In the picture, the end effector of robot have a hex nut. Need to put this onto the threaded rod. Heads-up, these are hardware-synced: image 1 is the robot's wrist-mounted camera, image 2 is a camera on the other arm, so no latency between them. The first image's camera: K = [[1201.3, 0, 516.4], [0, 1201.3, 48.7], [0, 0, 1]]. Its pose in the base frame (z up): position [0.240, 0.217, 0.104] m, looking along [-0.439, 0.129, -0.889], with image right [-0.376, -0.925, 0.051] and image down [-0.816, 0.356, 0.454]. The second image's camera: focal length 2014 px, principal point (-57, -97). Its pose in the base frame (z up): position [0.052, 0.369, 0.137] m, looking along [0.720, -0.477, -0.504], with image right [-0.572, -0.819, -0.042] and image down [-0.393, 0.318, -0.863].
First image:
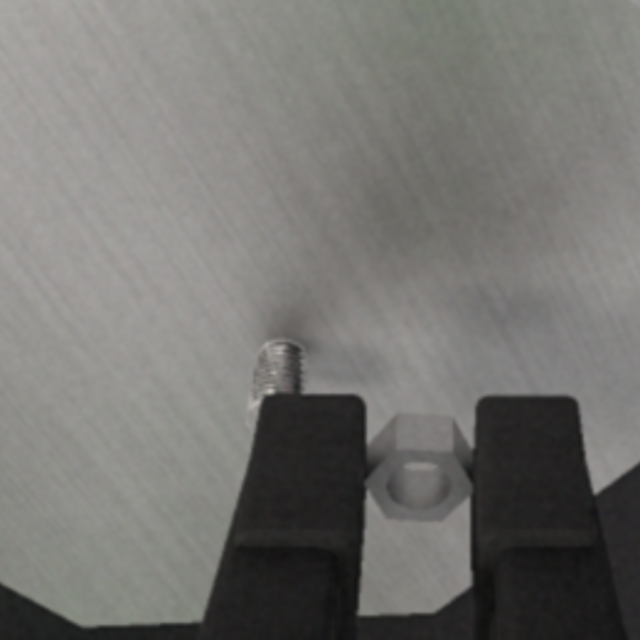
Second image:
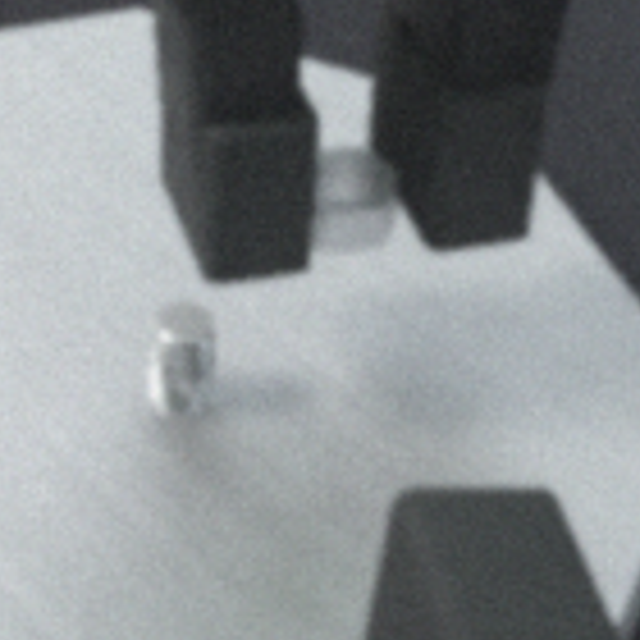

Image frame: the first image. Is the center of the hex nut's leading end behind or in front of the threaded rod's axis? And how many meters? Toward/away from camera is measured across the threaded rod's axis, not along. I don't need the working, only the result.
In front, 0.0042 m
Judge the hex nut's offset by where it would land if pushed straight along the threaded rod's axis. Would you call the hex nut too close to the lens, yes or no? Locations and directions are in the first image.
Yes
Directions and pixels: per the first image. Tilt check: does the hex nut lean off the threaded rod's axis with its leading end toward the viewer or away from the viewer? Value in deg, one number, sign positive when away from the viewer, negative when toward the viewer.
0.0
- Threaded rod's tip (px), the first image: (272, 419)
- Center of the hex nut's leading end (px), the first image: (420, 447)
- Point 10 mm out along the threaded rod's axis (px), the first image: (259, 492)
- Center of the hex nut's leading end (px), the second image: (340, 221)
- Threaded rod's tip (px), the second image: (184, 320)
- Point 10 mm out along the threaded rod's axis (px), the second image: (186, 237)
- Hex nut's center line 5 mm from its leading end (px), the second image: (343, 179)
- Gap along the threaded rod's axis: 0.0067 m
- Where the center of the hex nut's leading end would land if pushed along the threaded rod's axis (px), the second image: (336, 276)
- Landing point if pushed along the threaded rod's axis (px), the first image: (421, 400)
